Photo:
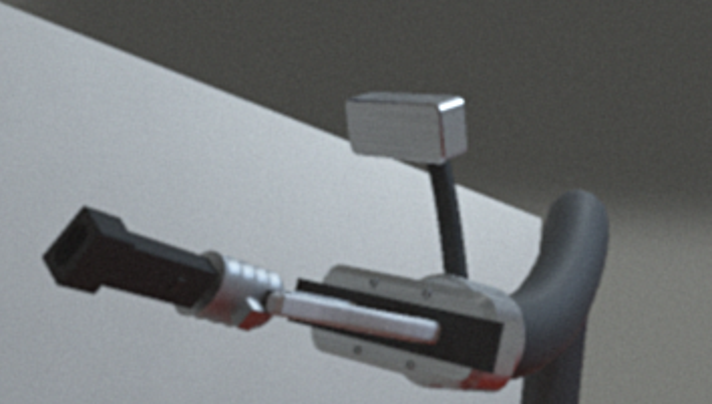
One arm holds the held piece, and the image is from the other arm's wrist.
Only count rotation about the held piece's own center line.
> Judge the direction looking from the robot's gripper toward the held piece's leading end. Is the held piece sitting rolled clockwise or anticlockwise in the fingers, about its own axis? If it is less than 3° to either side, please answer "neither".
anticlockwise
